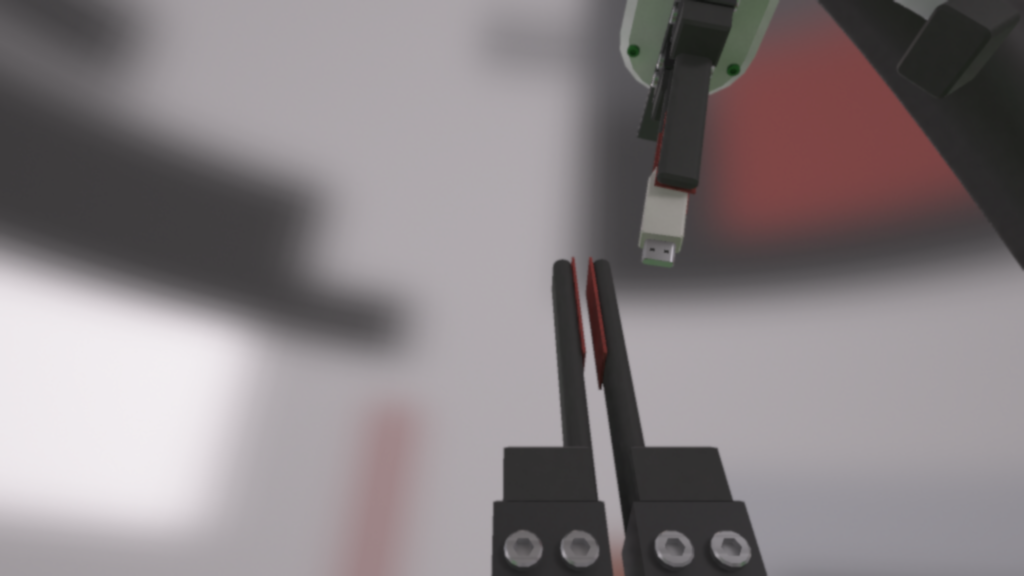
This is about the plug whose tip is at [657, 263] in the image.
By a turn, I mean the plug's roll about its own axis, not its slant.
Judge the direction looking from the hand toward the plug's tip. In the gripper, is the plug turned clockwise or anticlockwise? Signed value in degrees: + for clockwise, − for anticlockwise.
7
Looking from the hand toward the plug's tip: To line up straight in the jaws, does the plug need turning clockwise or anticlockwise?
Anticlockwise
